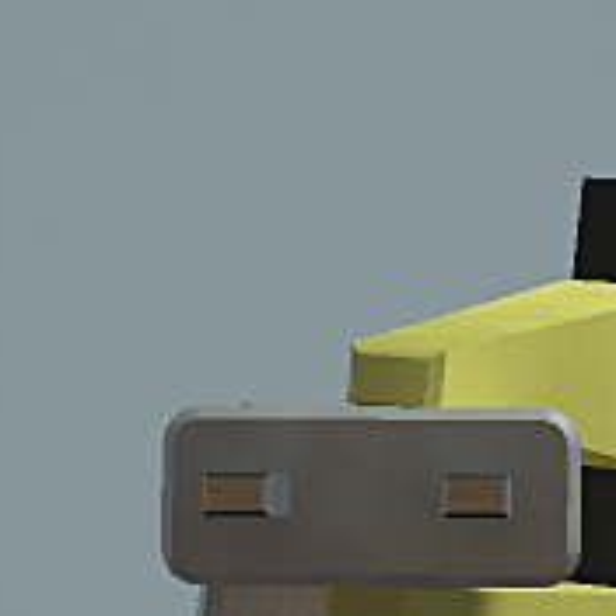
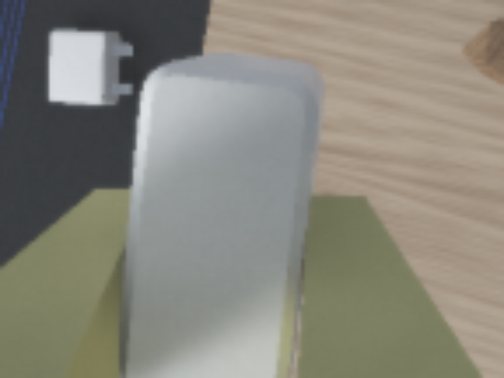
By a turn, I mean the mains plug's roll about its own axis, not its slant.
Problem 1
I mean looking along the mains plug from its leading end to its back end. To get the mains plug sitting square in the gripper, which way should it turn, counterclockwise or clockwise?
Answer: clockwise
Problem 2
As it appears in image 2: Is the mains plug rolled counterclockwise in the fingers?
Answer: no
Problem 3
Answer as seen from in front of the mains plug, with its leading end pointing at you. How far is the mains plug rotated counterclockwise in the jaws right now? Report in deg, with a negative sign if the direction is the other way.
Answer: 6
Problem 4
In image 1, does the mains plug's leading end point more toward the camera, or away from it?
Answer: toward
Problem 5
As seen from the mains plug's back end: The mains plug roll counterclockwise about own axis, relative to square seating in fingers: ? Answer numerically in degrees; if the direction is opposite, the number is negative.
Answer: -6
